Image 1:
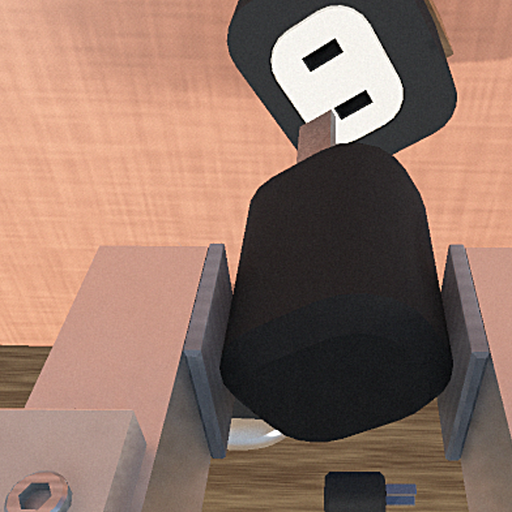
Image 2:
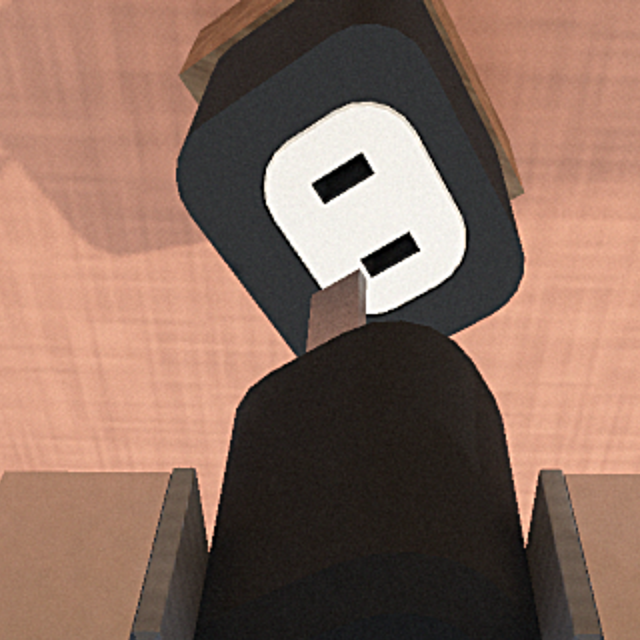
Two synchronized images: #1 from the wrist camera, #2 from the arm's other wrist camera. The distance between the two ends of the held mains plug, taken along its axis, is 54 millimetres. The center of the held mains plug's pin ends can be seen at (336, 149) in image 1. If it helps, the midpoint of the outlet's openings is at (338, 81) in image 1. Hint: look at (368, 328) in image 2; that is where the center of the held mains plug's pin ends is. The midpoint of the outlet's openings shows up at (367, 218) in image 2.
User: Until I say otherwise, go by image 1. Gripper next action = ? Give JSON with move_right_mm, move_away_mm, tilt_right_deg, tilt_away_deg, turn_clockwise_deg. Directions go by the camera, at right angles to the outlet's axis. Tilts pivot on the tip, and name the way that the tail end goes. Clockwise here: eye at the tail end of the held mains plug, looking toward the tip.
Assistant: {"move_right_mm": 0.3, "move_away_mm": 0.4, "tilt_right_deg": 0, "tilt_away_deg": 0, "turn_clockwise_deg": 0}

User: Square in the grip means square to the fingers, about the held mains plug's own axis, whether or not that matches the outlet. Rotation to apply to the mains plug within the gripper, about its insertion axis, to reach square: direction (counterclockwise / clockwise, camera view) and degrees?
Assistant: clockwise, 31°
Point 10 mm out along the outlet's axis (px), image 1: (338, 102)
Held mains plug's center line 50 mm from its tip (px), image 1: (335, 368)
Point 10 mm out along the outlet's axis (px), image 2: (366, 250)
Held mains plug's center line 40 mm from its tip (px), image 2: (366, 573)
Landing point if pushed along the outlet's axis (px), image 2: (368, 221)
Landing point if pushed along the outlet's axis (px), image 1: (337, 79)
